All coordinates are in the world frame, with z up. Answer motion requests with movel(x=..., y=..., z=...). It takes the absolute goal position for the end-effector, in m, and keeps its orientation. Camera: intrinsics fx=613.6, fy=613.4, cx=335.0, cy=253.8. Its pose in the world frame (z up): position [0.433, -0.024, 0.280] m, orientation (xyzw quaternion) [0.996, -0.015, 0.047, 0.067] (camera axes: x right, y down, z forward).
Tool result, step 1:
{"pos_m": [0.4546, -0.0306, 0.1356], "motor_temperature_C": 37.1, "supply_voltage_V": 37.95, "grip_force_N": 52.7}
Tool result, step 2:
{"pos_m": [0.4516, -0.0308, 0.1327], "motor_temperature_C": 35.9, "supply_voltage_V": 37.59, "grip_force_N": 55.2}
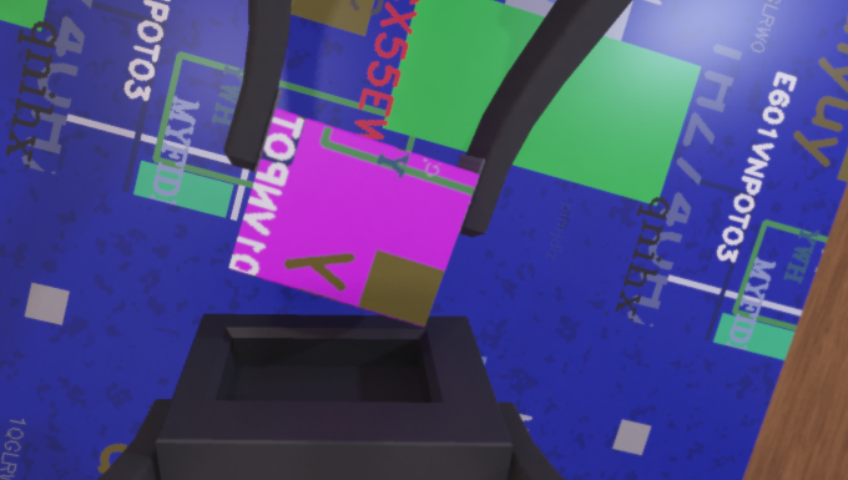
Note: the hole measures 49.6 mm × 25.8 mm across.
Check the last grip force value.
55.2 N
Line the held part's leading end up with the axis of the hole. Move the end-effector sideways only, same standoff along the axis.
movel(x=0.4503, y=-0.0337, z=0.1412)
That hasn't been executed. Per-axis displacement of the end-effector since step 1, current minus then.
[-0.0030, -0.0002, -0.0029]
